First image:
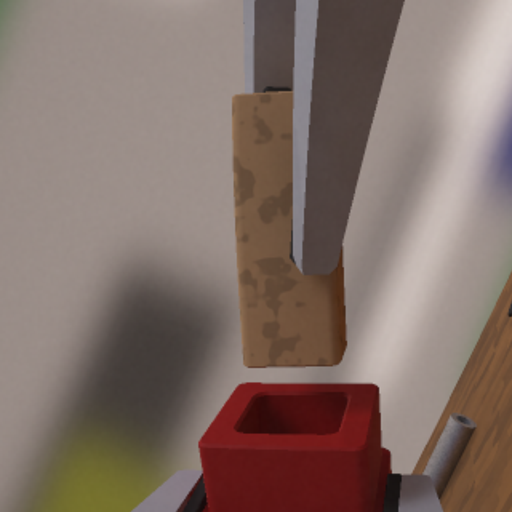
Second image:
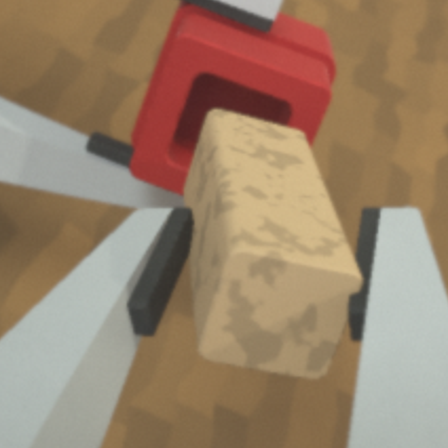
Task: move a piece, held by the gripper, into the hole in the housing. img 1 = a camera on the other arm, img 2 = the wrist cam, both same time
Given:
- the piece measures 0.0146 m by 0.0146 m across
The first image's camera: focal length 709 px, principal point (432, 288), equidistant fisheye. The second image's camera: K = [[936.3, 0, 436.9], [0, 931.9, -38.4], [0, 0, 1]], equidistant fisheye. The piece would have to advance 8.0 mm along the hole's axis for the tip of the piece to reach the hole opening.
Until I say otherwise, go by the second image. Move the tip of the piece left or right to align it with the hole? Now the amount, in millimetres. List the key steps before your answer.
Leading end at (244, 164), hole at (228, 134)
Gap along the axis ≈ 8.0 mm
Pushed straight in, it lands at (245, 144)
Its miss has a component of 17.4 px right
Scale that way ≈ 6.66 px/mm
Offset = 17.4 / 6.66 = 2.6 mm
Answer: left, 2.6 mm

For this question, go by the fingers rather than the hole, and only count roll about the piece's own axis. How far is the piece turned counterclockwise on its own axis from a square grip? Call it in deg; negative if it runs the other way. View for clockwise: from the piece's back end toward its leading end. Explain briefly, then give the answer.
Across its leading end, its midline runs from (194, 152) to (292, 176)
Square in the fingers, that would run from (193, 171) to (294, 158)
So it's rolled about 23° clockwise
Answer: -23

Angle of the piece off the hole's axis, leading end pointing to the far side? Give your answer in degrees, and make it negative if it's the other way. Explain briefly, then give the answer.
Leading end at (244, 164)
30 mm back along its center line: (268, 272)
If it were straight, that would be at (238, 267)
The difference has a component of 4.1 px to the far side
At about 7.58 px/mm, that's 4.1 / 7.58 = 0.5 mm
Its back end leans asin(0.5 / 30) = 1° that way, so its leading end points to the near side
Answer: -1

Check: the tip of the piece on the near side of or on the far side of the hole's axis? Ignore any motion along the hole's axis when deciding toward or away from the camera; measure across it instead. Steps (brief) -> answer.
The second image: leading end at (244, 164), hole at (228, 134)
The first image: leading end at (297, 356), hole at (294, 411)
Let g be the gap along the axis, d the offset away from the second image's camera, and s the offset to the right in the second image
s ≈ 2.6 mm
In the second image it looks 4.1 mm out along the axis: 0.36 g + 0.93 d - 0.02 s = 4.1
In the first image it looks 8.4 mm out along the axis: 0.92 g + 0.02 d + 0.4 s = 8.4
Solving: g = 8.0 mm, d = 1.4 mm
Answer: far side

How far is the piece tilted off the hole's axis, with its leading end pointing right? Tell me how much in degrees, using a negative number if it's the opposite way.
-7

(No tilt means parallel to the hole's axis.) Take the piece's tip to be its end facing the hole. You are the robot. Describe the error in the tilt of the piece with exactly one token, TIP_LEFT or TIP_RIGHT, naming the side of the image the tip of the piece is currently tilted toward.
TIP_LEFT
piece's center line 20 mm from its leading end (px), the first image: (291, 226)
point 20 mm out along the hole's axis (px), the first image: (285, 285)
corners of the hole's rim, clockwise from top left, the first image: (258, 392), (349, 392), (337, 433), (233, 431)
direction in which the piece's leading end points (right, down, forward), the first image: [0.03, 0.99, 0.13]
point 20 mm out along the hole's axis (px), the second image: (222, 189)
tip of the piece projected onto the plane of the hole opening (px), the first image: (301, 404)
